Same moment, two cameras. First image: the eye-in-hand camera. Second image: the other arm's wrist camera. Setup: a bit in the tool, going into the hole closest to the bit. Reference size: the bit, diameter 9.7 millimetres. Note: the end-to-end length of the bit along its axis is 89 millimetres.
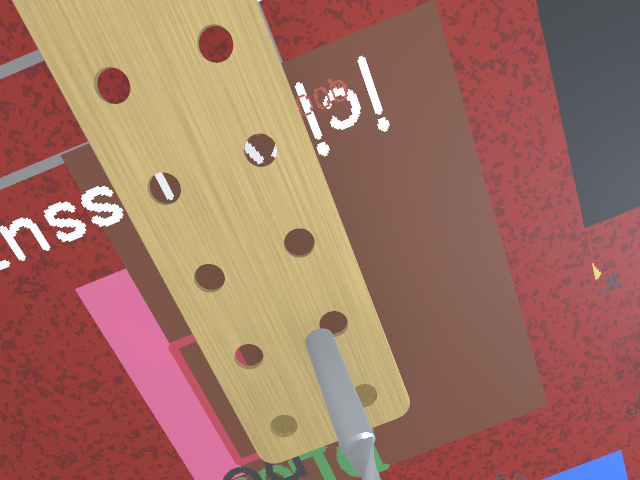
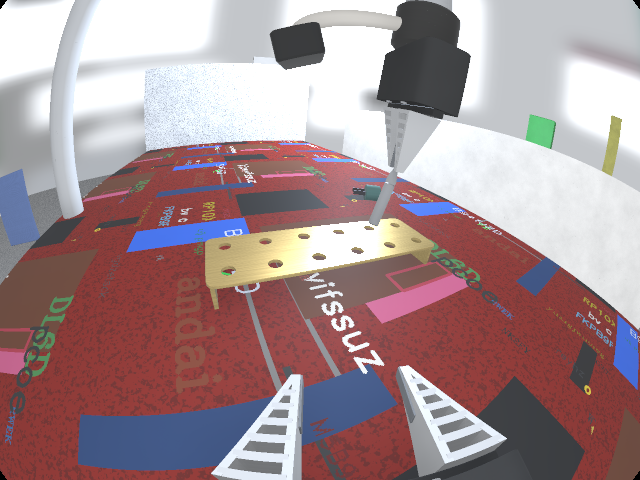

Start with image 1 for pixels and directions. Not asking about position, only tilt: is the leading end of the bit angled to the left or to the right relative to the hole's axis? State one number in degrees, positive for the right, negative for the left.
-10
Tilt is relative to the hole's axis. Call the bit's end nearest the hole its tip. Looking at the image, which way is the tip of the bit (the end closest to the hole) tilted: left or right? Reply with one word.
left
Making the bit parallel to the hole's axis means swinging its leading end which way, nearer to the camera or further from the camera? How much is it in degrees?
further, 19°
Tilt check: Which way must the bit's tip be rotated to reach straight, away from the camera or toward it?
The tip must be rotated 19° away from the camera.
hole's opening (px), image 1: (333, 324)
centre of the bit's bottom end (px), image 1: (318, 337)
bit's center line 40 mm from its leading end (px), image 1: (359, 446)
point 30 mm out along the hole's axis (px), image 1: (343, 373)
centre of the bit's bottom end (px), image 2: (372, 224)
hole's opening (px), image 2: (369, 228)
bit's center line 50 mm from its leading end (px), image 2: (393, 173)
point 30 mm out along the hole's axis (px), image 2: (374, 198)
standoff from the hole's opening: 6.6 mm
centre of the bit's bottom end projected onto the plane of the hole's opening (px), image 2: (371, 231)
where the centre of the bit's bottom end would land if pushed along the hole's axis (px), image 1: (317, 327)
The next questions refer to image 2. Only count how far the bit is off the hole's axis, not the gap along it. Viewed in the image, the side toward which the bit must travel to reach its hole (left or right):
Left
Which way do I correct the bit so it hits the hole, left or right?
left
